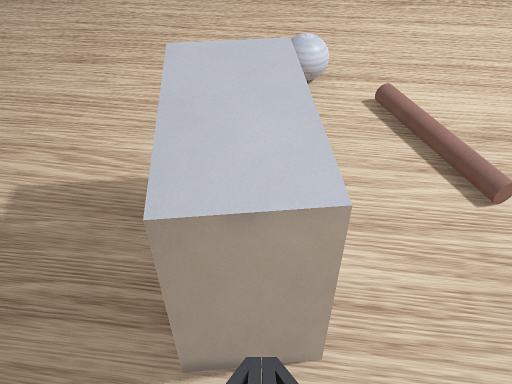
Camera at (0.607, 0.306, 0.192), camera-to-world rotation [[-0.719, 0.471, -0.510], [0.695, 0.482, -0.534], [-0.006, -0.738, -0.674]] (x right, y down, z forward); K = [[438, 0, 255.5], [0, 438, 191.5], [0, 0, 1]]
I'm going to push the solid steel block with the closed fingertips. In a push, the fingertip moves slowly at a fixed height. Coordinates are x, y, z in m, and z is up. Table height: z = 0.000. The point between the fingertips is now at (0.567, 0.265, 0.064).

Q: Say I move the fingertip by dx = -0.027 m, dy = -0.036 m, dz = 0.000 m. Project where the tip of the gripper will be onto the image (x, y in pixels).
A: (245, 261)

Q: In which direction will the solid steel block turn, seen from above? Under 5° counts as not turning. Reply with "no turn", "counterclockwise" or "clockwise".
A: no turn

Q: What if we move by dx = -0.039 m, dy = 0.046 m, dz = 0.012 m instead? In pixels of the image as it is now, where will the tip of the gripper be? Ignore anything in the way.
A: (486, 383)

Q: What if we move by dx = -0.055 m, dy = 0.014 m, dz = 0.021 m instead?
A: (421, 258)

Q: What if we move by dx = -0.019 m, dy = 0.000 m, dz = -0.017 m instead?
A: (301, 365)

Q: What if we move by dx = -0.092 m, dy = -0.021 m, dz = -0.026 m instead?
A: (369, 237)

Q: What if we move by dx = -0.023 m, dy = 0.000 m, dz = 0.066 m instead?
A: (337, 173)

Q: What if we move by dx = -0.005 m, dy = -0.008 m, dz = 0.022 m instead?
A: (253, 311)
